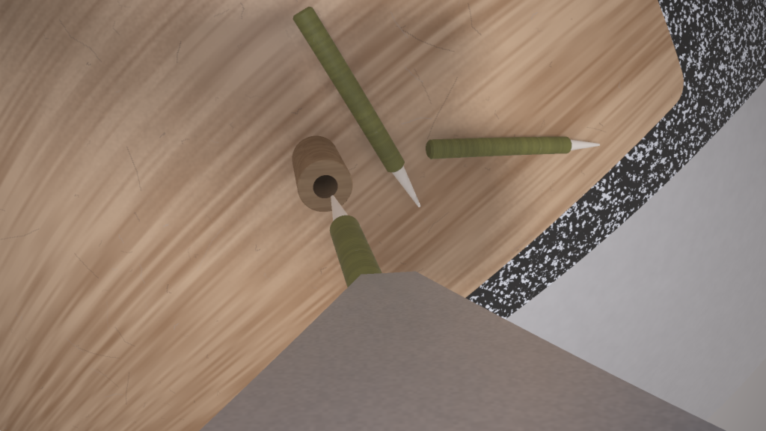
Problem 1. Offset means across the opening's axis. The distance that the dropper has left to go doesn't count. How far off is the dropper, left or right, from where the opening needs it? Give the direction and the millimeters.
1.0 mm right

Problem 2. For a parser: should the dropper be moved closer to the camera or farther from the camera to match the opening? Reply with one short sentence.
It should be moved closer to the camera.

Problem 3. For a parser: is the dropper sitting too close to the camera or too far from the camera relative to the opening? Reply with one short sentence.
It is too far from the camera.
